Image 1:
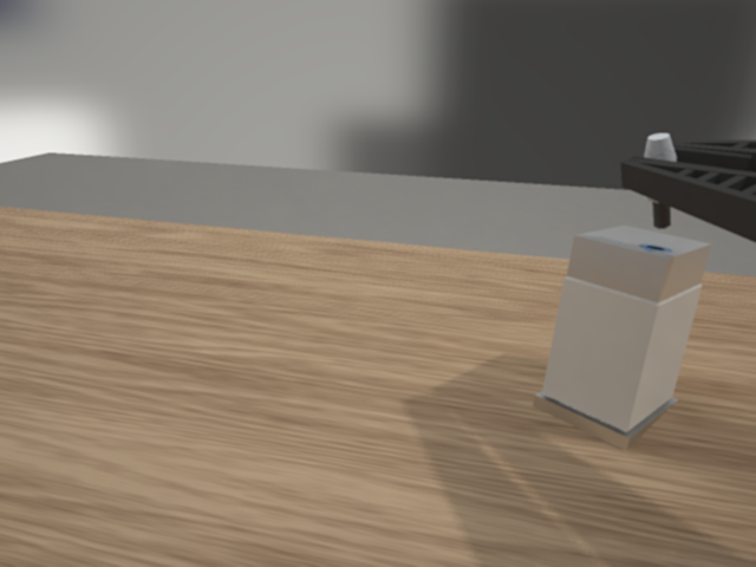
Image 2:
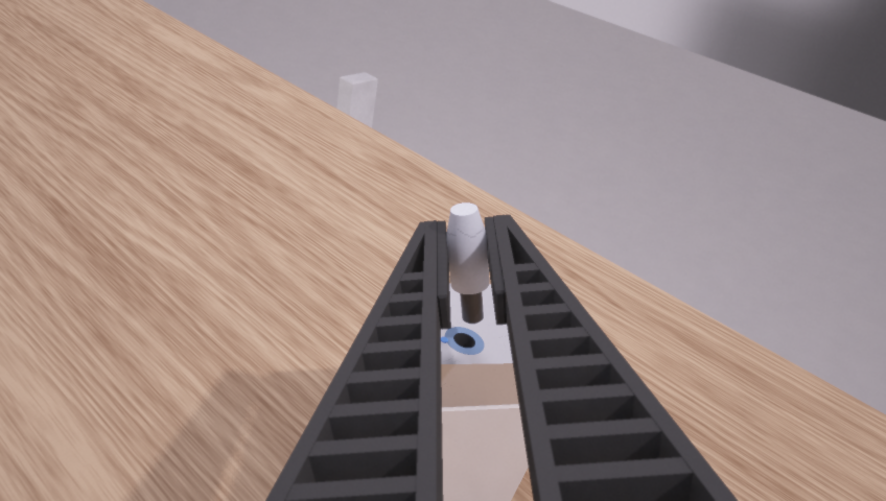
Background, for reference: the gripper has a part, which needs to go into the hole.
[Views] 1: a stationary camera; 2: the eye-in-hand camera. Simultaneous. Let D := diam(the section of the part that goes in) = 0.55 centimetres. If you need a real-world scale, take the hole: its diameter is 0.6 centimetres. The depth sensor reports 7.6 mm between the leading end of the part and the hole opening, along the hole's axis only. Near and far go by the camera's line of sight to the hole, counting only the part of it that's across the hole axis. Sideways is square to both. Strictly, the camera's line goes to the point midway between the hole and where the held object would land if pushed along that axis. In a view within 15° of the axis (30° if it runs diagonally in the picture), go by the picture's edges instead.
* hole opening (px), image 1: (655, 248)
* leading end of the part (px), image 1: (662, 226)
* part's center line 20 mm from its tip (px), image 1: (660, 170)
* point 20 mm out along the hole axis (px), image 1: (669, 190)
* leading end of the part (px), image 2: (473, 319)
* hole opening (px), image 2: (464, 340)
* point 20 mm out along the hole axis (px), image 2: (488, 278)
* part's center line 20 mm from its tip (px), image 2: (467, 251)
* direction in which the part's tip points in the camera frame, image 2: [0.09, 0.85, 0.51]
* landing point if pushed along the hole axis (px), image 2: (464, 342)
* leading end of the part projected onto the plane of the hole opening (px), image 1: (657, 248)
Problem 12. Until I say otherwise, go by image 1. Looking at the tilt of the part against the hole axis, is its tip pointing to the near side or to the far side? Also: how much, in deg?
16.4 degrees to the far side
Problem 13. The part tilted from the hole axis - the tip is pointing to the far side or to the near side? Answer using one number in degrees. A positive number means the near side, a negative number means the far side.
-16.4
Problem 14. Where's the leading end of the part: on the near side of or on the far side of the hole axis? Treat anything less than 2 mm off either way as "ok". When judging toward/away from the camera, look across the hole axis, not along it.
ok
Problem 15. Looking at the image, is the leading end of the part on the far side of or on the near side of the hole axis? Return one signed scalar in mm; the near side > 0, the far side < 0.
0
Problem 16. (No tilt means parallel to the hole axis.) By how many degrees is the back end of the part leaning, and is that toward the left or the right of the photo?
13.1°, toward the left.
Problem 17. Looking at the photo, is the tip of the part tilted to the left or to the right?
To the right.
